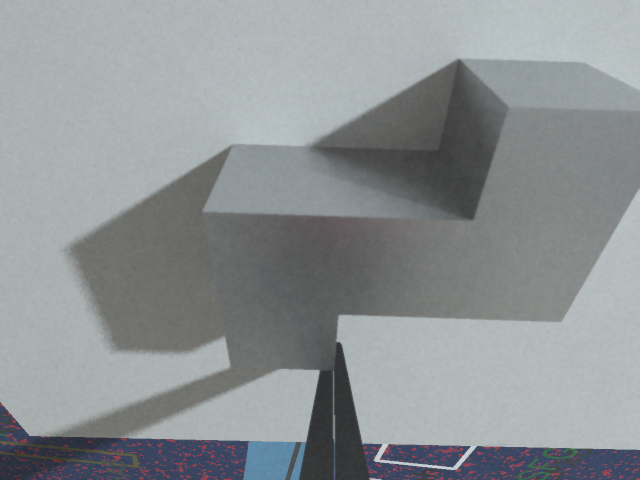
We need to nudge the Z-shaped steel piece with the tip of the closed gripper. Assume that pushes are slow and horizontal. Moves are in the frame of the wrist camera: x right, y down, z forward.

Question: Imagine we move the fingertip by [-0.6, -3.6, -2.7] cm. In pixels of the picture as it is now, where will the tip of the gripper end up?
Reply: [315, 243]

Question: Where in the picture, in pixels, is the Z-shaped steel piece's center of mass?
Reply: [390, 229]

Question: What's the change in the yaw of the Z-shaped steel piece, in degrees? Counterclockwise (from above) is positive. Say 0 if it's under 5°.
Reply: -18
